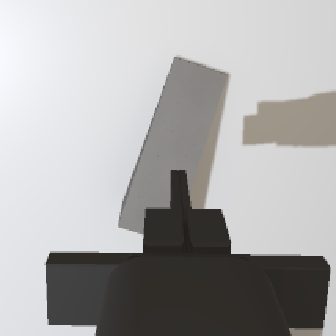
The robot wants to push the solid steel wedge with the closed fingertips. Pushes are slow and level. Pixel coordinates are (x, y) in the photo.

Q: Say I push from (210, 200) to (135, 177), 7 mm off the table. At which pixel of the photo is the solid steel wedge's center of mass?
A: (166, 165)

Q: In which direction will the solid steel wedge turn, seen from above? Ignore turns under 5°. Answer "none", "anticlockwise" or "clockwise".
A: clockwise
